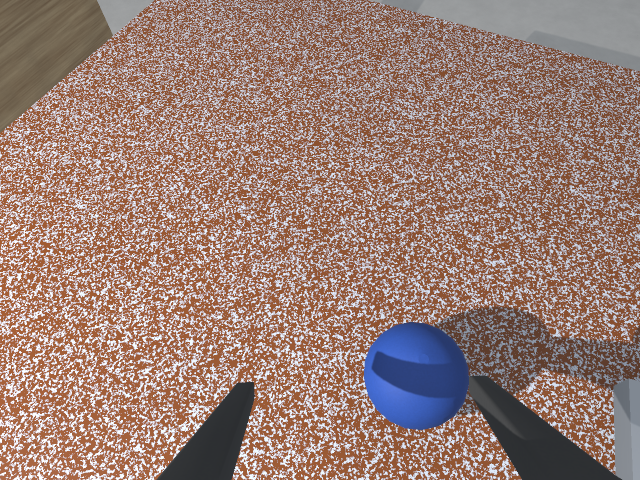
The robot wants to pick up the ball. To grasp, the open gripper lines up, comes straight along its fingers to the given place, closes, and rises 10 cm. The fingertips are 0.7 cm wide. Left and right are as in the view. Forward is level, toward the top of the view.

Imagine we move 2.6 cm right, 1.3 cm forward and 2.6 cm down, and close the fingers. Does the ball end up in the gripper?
No.
